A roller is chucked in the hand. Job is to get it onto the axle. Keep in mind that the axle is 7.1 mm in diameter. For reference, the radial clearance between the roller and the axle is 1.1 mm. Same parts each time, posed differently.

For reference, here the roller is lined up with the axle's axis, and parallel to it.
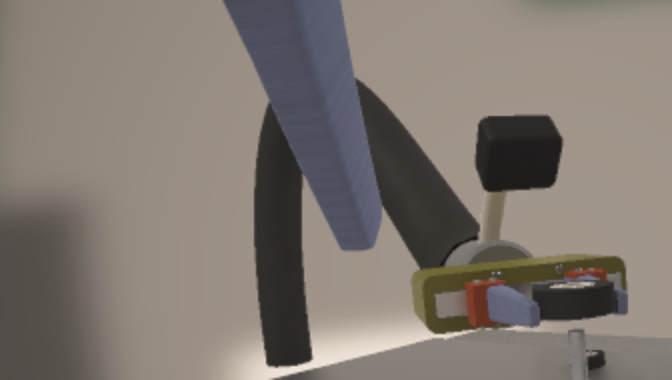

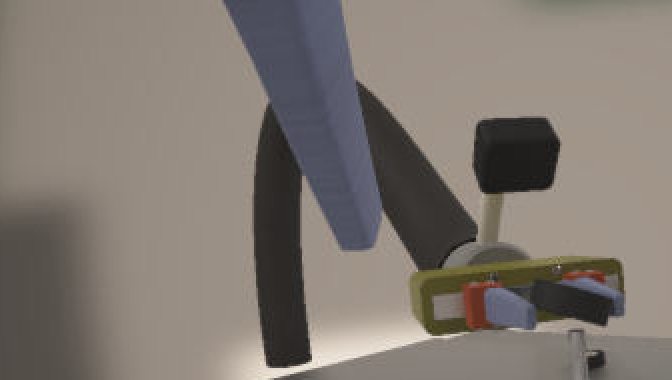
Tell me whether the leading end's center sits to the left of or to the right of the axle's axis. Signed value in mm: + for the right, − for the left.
-3.6
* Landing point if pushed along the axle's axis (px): [567, 331]
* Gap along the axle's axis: 6.2 mm

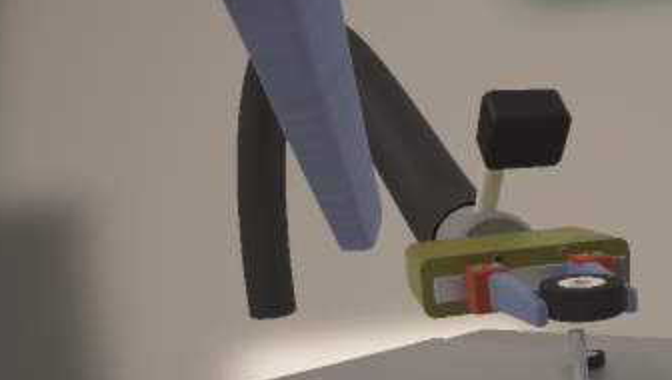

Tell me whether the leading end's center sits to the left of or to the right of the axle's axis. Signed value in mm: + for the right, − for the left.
3.3
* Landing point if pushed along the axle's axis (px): [584, 334]
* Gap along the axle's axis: 9.3 mm

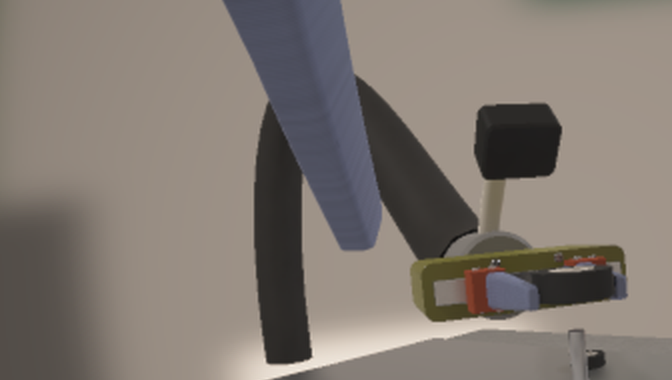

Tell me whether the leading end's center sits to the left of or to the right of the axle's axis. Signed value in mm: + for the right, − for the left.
0.1
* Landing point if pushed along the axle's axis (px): [576, 330]
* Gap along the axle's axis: 13.8 mm

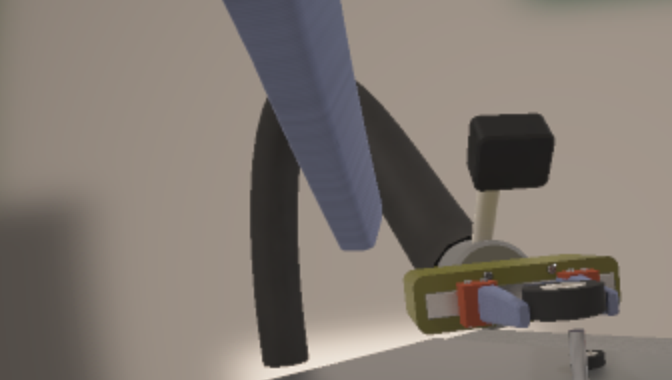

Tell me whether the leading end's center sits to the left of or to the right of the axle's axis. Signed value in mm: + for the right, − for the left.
-4.0
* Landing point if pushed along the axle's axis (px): [566, 332]
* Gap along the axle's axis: 7.7 mm

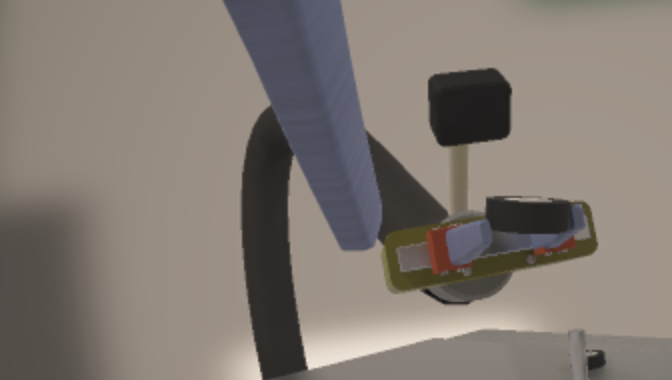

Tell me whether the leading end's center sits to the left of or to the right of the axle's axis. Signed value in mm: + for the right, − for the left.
-16.7
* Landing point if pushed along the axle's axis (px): [536, 336]
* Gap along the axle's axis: 44.2 mm
